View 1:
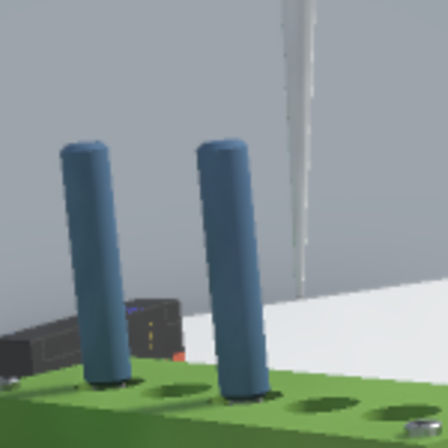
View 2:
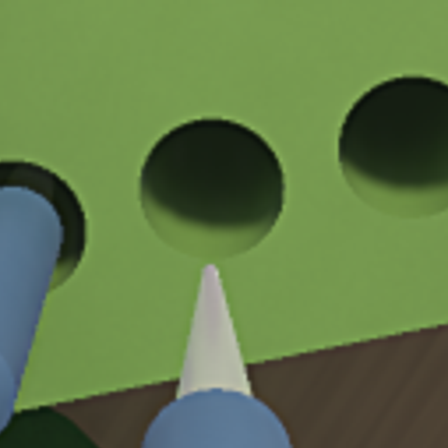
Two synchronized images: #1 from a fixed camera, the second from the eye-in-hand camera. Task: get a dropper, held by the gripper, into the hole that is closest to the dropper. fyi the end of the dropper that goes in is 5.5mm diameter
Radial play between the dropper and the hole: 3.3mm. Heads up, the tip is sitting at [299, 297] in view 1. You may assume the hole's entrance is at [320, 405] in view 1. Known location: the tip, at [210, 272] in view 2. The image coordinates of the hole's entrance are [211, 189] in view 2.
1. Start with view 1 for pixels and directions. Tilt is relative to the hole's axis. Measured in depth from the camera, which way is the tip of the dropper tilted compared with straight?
Toward the camera
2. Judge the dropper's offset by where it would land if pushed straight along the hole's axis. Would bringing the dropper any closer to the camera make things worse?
Yes
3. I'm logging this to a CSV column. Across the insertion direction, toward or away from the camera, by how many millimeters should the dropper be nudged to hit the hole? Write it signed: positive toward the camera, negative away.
-1.1
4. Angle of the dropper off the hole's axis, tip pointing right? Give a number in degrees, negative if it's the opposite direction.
-5
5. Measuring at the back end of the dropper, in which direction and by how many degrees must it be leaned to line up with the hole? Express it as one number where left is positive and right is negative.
+5°
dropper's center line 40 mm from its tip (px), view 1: [298, 30]
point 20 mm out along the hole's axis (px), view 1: [309, 276]
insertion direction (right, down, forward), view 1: [0.10, 0.97, 0.21]
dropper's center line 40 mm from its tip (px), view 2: [214, 412]
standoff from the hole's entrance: 17.0 mm
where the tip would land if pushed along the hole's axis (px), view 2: [212, 213]
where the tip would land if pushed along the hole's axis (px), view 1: [309, 407]
